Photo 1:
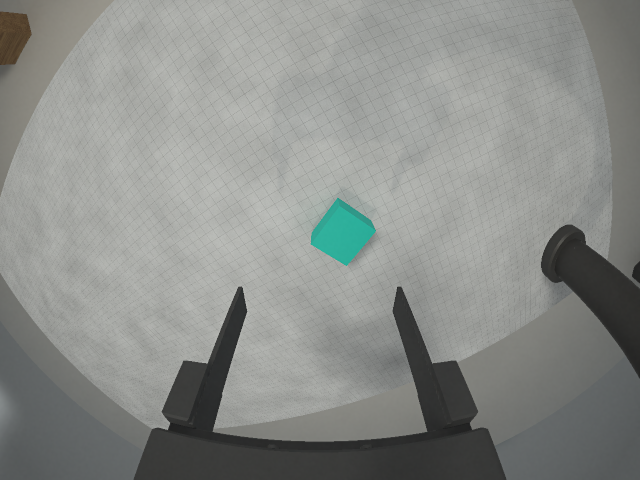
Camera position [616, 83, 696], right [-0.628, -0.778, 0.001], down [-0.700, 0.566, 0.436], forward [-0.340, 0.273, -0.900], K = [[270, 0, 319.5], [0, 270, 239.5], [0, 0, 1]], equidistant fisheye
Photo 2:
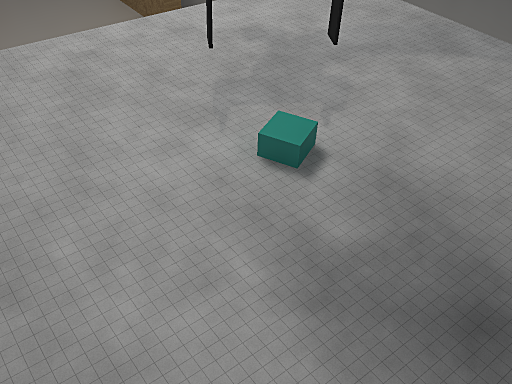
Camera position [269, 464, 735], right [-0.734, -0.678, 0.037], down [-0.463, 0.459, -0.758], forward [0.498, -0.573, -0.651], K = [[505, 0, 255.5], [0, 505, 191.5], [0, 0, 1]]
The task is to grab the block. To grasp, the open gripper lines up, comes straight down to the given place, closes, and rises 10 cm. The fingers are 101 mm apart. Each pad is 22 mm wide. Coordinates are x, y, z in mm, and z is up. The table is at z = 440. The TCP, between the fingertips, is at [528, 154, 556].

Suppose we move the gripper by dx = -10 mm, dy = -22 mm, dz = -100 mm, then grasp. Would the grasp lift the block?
Yes.

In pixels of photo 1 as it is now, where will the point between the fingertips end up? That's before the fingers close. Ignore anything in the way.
[343, 230]

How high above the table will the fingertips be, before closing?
16 mm
